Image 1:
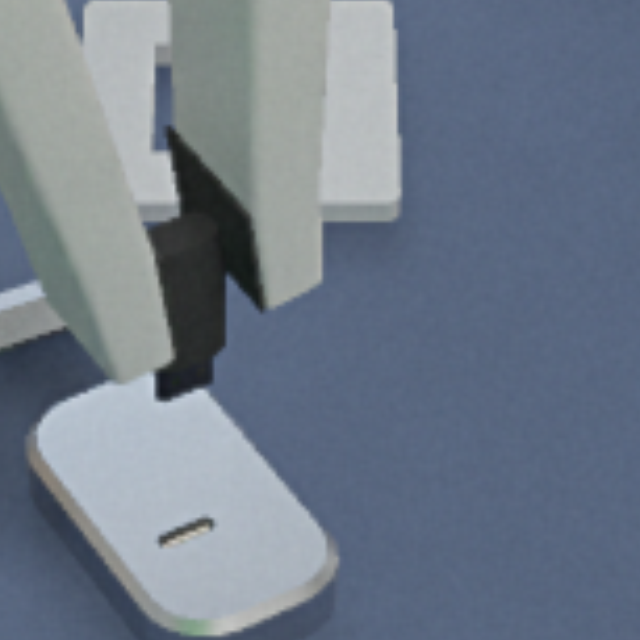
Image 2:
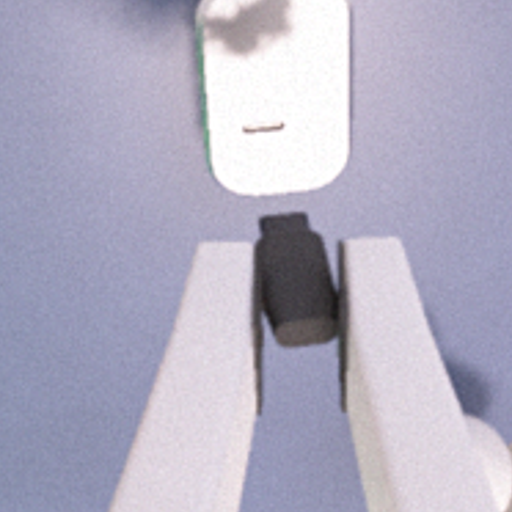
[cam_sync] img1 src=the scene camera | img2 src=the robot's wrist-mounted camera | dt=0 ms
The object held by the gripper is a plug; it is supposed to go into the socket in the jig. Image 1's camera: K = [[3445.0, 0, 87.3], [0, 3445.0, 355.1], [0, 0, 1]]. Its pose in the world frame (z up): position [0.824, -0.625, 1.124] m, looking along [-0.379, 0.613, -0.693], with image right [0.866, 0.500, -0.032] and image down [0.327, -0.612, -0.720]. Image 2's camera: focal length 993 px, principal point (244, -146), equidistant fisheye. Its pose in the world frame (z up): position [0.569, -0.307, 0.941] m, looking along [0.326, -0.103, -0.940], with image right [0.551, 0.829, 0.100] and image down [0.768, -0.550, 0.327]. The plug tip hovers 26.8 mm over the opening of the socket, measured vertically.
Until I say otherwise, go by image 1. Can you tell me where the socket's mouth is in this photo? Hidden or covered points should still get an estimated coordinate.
(186, 532)

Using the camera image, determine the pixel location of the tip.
(183, 389)

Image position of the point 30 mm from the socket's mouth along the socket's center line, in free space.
(183, 371)

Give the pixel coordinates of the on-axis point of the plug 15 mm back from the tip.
(182, 303)

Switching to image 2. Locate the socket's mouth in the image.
(263, 127)

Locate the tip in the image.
(282, 218)

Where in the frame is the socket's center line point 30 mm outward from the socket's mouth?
(285, 230)

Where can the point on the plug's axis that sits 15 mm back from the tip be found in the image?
(295, 279)

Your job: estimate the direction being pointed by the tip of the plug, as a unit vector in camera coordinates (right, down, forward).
[-0.10, -0.32, 0.94]

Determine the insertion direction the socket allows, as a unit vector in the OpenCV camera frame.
[-0.10, -0.33, 0.94]

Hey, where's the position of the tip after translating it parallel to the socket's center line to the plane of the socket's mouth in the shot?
(263, 127)

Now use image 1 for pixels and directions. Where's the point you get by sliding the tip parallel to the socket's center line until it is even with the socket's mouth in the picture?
(186, 532)

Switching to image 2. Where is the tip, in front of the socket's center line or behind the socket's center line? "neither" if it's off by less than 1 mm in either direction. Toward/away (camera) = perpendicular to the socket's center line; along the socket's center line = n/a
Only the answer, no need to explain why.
neither

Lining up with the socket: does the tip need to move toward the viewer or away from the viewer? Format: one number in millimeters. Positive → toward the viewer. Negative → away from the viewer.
0

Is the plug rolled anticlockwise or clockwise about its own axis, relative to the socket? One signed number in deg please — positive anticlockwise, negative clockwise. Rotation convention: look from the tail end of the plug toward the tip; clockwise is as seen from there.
0

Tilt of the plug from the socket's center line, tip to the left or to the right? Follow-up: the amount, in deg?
0 deg
